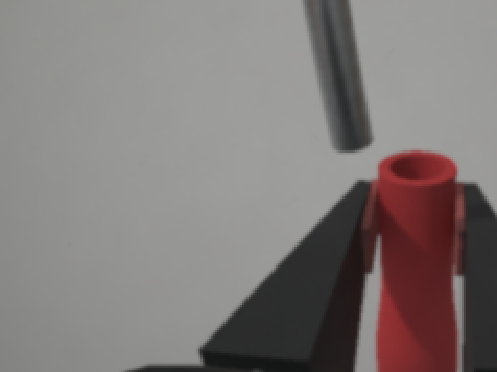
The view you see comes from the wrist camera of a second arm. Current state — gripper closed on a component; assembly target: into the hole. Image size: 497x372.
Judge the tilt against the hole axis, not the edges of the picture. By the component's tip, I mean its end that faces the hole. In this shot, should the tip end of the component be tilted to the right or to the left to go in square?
It should be tilted to the left.
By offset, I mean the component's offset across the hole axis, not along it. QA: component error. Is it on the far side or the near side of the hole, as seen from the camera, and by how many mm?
Near side, 27.5 mm
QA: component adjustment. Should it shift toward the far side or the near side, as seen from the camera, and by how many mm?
Far side, 27.5 mm
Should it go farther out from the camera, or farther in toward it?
Farther out from the camera, 27.5 mm.
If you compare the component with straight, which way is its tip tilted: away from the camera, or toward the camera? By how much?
Away from the camera, 5.6 degrees
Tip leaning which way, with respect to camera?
Away from the camera.
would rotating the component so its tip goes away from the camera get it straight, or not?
no
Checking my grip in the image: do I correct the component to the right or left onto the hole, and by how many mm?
Right, 13.6 mm
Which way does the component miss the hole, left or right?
left
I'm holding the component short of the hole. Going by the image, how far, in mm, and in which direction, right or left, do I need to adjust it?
13.6 mm, right
